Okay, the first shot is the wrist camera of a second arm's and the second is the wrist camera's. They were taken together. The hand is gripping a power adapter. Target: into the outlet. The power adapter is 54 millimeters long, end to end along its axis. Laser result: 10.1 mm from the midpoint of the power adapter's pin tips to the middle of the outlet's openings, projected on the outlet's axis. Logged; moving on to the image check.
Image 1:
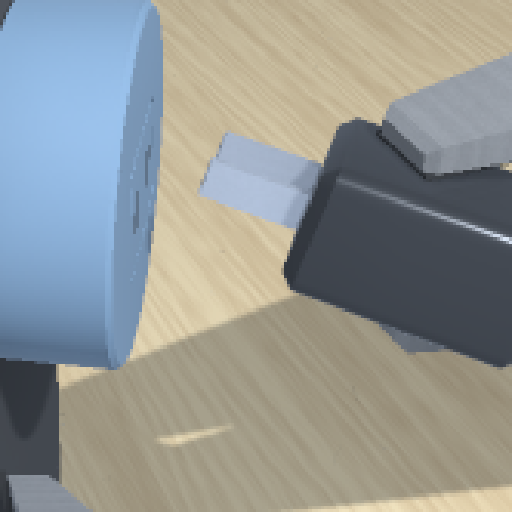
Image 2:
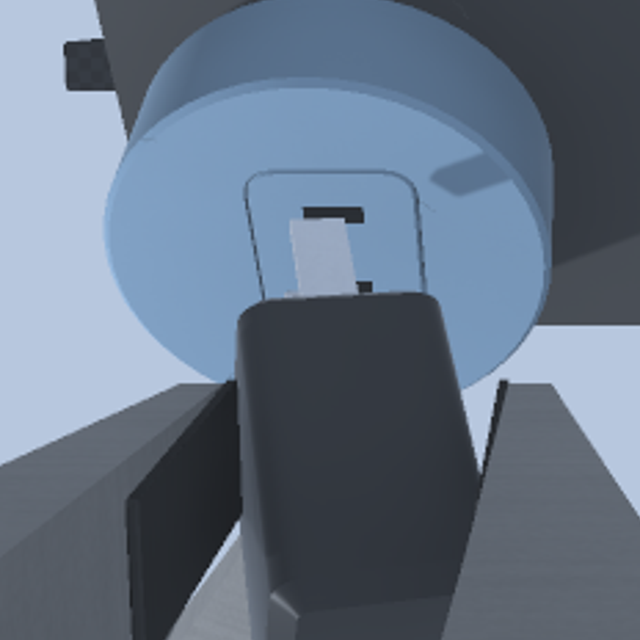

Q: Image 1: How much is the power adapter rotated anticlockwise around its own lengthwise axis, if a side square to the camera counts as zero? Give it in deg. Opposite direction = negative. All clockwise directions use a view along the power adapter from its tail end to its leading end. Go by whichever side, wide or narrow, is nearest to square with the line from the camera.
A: 22
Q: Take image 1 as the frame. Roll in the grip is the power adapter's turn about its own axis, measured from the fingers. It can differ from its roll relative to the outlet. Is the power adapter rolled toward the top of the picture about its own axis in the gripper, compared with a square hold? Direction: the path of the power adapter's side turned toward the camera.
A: yes
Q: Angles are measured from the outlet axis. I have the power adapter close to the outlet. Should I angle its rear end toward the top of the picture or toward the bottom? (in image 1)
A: Top
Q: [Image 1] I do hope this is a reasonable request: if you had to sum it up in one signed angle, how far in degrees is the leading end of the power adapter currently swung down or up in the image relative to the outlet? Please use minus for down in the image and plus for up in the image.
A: +16°
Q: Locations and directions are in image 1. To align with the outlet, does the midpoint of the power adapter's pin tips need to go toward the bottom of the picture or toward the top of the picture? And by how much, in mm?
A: down, 5.2 mm
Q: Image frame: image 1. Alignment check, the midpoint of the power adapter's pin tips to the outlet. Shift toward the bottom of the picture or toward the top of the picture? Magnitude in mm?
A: down, 5.2 mm
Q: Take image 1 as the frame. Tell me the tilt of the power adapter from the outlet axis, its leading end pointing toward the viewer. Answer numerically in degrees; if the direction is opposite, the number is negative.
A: 1
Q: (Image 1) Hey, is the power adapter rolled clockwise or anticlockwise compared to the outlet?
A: clockwise
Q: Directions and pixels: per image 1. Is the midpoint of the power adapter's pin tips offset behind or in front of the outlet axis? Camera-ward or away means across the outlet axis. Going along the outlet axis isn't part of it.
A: behind
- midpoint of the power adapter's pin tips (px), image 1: (211, 161)
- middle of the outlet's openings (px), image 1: (141, 189)
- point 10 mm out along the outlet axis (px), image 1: (205, 193)
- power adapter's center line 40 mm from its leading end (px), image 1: (454, 249)
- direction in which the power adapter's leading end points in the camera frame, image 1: [-0.91, -0.36, 0.20]
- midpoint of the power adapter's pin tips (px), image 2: (312, 257)
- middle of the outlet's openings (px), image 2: (338, 253)
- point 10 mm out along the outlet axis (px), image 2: (328, 305)
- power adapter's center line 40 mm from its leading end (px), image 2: (360, 541)
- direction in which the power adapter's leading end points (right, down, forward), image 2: [-0.24, -0.72, 0.66]
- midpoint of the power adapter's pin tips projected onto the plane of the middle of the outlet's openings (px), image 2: (323, 204)
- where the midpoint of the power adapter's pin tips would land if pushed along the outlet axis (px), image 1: (149, 157)
